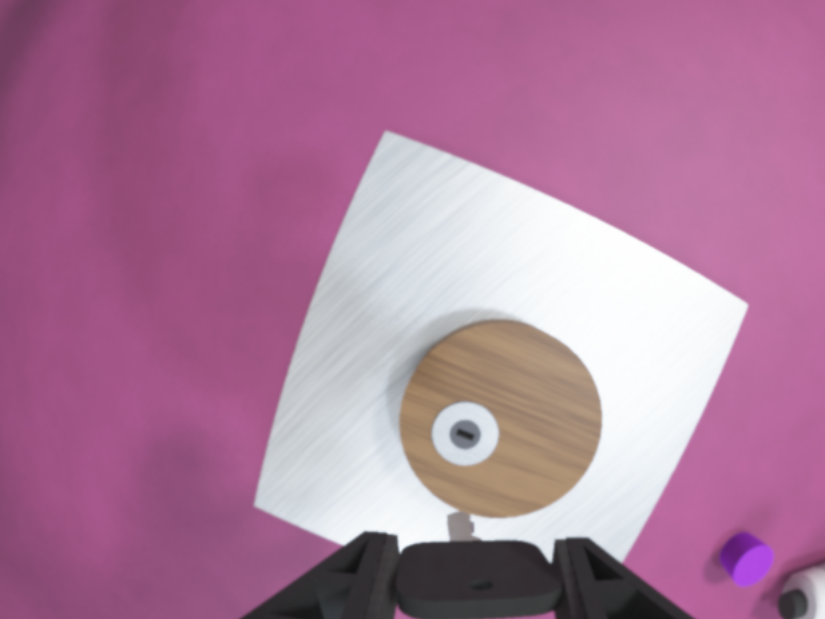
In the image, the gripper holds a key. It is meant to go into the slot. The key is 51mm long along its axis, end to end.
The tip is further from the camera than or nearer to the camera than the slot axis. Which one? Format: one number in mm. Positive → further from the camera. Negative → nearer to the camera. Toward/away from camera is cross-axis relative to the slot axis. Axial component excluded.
-2.1
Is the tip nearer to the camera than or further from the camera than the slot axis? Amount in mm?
nearer, 2.1 mm
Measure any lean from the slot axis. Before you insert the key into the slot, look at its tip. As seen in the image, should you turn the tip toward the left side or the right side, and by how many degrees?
The right side, 4 degrees
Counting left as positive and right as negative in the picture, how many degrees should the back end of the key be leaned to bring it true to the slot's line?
4°
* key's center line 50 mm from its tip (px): [484, 607]
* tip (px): [459, 516]
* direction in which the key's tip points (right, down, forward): [-0.18, 0.03, 0.98]
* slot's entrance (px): [465, 434]
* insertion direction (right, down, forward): [-0.10, -0.18, 0.98]
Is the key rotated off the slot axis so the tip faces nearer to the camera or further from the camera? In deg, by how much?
further, 12°
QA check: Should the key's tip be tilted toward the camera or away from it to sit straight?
The tip should be tilted 12° toward the camera.
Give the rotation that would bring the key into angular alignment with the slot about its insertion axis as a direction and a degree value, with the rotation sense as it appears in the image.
clockwise 21 deg
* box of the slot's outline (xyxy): [455, 428, 475, 441]
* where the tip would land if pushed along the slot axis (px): [460, 429]
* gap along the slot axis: 73.3 mm
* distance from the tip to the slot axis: 2.8 mm
